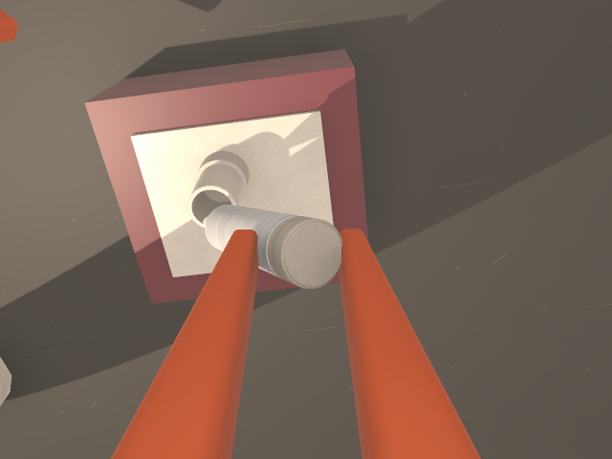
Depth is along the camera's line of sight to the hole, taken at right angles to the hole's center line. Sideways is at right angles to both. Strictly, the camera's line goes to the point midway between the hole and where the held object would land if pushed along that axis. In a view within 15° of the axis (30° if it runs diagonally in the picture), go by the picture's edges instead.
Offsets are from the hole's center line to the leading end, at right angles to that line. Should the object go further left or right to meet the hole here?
right

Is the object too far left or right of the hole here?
left

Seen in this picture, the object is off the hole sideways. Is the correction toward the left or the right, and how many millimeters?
Toward the right, 1.6 mm

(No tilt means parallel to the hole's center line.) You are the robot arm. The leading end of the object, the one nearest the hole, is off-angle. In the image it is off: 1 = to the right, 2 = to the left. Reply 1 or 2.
2

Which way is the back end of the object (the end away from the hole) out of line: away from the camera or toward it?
Toward it

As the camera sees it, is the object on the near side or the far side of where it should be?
the far side

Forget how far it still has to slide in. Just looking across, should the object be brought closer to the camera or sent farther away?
closer
